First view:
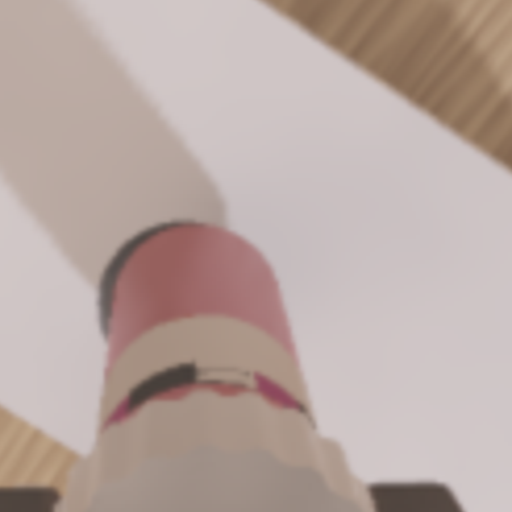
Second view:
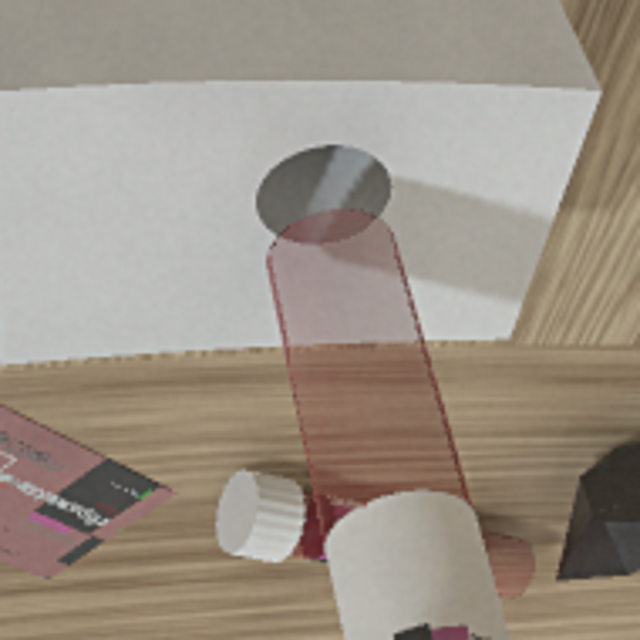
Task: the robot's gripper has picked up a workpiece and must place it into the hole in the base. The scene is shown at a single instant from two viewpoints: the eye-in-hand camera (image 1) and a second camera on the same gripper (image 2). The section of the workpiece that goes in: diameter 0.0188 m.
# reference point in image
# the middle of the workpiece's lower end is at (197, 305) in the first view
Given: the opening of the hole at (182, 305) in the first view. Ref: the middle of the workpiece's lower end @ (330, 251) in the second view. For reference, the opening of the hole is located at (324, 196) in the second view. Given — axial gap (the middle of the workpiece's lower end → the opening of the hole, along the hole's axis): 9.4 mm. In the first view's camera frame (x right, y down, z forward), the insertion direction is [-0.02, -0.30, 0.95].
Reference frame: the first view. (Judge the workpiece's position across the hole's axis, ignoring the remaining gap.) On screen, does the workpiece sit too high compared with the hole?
Yes
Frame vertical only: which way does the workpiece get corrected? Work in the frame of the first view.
Toward the bottom
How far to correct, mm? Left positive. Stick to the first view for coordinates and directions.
1.5 mm
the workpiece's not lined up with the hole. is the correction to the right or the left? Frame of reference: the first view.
to the left
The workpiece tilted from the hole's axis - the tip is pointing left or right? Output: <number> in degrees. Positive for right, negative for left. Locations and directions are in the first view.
+1
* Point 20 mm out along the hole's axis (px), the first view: (186, 342)
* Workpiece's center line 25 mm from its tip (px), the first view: (200, 355)
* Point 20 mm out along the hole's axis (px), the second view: (346, 292)
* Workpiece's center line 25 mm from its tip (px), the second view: (363, 381)
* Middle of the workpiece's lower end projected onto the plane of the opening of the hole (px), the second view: (320, 208)
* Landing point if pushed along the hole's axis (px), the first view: (195, 289)
